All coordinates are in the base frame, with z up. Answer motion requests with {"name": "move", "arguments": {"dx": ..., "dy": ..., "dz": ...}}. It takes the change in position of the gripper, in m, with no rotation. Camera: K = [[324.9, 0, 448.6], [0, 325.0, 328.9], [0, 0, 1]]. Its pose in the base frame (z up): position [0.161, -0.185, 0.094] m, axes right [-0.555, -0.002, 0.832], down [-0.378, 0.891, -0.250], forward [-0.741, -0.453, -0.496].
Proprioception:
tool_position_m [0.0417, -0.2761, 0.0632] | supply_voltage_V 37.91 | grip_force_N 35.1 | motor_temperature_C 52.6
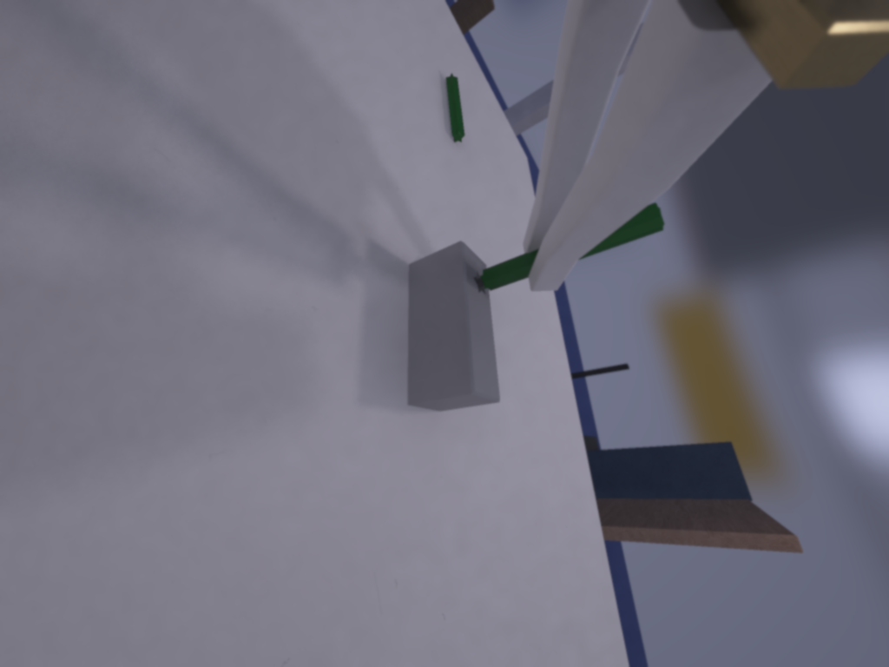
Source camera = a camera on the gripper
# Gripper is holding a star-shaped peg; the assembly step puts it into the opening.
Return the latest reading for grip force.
35.1 N
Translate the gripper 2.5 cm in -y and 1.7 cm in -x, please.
{"name": "move", "arguments": {"dx": -0.0170, "dy": -0.0250, "dz": 0.0000}}
